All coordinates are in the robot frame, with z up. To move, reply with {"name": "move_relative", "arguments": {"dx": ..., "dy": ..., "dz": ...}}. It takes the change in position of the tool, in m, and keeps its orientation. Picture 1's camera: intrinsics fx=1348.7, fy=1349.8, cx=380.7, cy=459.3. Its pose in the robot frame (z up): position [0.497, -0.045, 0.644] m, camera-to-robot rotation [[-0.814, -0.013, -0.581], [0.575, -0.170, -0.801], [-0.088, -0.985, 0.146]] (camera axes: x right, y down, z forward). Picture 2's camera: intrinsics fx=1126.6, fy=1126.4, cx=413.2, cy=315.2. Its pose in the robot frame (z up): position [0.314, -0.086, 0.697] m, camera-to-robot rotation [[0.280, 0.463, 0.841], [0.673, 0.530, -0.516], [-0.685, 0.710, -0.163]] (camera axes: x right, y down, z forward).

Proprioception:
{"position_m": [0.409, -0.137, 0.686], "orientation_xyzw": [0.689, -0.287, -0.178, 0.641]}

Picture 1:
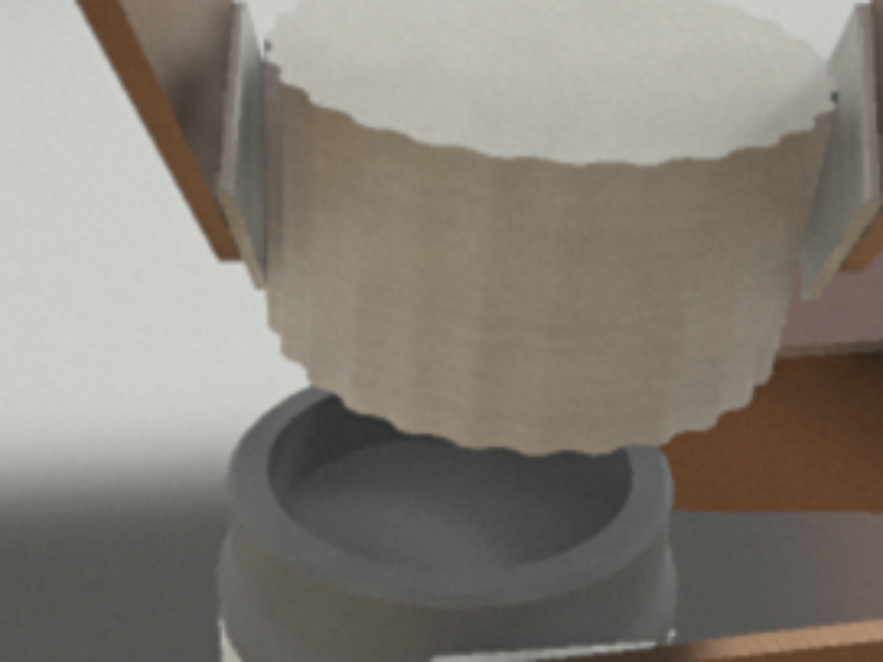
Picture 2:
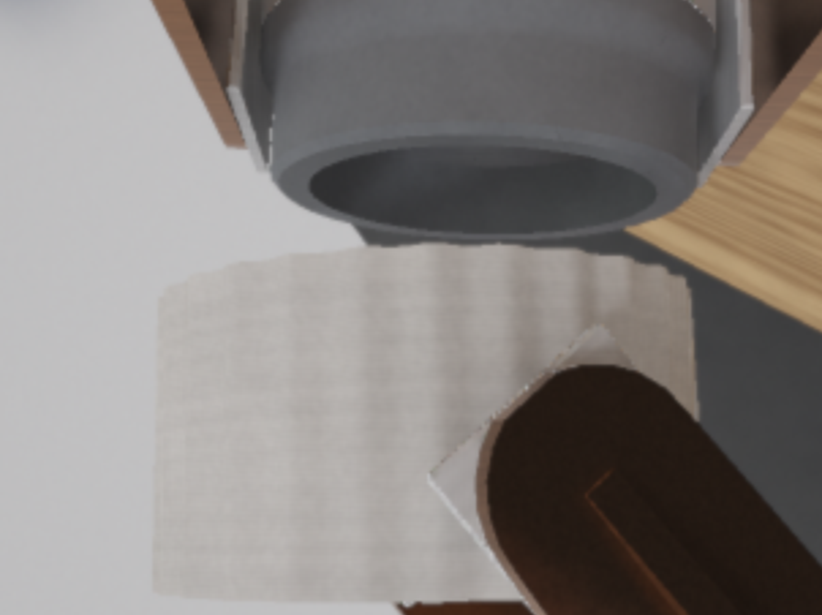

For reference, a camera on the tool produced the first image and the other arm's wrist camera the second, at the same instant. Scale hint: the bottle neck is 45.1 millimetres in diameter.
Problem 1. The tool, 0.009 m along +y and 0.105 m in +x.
{"name": "move_relative", "arguments": {"dx": 0.105, "dy": 0.009, "dz": 0.000}}

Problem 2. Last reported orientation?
[0.689, -0.287, -0.178, 0.641]

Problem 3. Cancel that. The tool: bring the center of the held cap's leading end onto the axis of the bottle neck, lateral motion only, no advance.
{"name": "move_relative", "arguments": {"dx": 0.009, "dy": 0.000, "dz": -0.004}}
